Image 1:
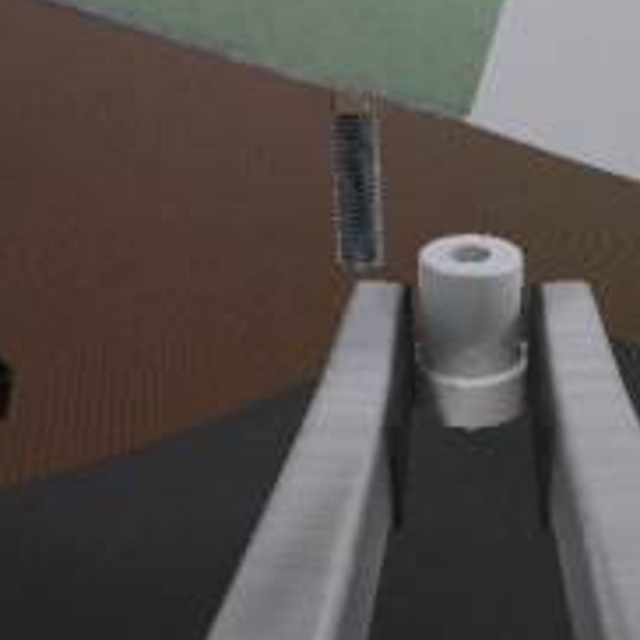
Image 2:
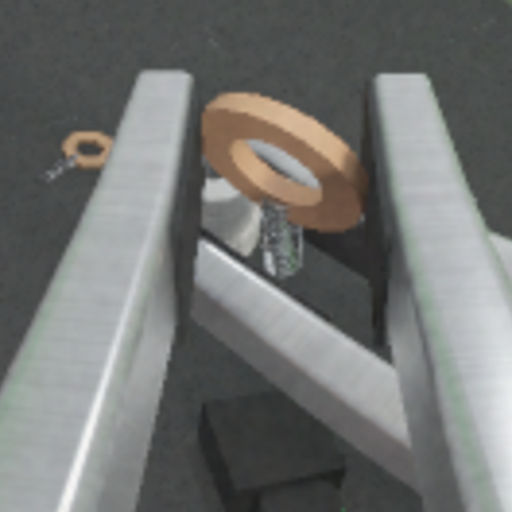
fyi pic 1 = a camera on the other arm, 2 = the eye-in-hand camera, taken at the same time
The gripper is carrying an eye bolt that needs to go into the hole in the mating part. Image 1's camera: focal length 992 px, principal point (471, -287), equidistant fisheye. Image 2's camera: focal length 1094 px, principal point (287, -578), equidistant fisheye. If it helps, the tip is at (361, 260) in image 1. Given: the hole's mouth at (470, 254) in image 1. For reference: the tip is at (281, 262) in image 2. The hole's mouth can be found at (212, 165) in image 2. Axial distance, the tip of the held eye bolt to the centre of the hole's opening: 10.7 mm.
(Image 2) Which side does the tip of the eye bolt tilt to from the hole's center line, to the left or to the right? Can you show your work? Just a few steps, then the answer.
Tip at (281, 262)
30 mm back along its center line: (282, 177)
If it were straight, that would be at (290, 179)
The difference has a component of 8.5 px to the left
At about 7.13 px/mm, that's 8.5 / 7.13 = 1.2 mm
Its rear end leans asin(1.2 / 30) = 2° that way, so its tip points to the right
So: right
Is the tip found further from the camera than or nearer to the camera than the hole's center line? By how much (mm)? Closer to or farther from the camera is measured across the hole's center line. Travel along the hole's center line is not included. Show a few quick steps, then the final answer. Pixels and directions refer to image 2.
Image 2: tip at (281, 262), hole at (212, 165)
Image 1: tip at (361, 260), hole at (470, 254)
Let g be the gap along the axis, d the offset away from image 2's camera, and s the offset to the right in image 2
s ≈ 12.4 mm
In image 2 it looks -17.1 mm out along the axis: 0.5 g + 0.87 d - 0.05 s = -17.1
In image 1 it looks -1.0 mm out along the axis: 0.9 g + 0.24 d - 0.36 s = -1.0
Solving: g = 10.5 mm, d = -25.0 mm
So: 25.0 mm nearer
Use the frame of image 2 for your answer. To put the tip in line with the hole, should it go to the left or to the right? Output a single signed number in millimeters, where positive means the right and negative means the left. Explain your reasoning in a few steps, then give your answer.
Tip at (281, 262), hole at (212, 165)
Gap along the axis ≈ 10.7 mm
Pushed straight in, it lands at (279, 286)
Its miss has a component of 71.6 px to the right
Scale that way ≈ 5.76 px/mm
Offset = 71.6 / 5.76 = 12.4 mm
So: -12.4
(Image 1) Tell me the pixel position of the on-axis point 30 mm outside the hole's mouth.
(468, 71)
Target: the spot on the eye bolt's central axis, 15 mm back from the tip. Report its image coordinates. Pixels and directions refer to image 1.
(356, 152)
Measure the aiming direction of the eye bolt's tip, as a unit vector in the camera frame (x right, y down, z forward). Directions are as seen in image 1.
[0.02, 0.99, -0.14]
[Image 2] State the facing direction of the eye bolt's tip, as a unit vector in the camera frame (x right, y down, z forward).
[-0.01, 0.94, 0.35]
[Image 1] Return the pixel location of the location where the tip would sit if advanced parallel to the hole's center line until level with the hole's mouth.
(364, 329)
